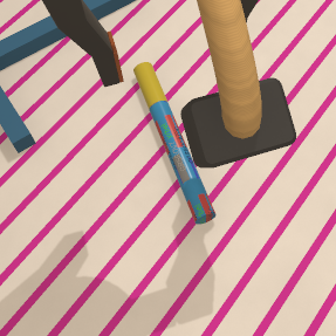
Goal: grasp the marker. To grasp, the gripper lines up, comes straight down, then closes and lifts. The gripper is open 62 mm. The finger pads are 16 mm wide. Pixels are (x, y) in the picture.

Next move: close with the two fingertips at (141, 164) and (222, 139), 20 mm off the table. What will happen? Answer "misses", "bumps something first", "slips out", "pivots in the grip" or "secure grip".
misses
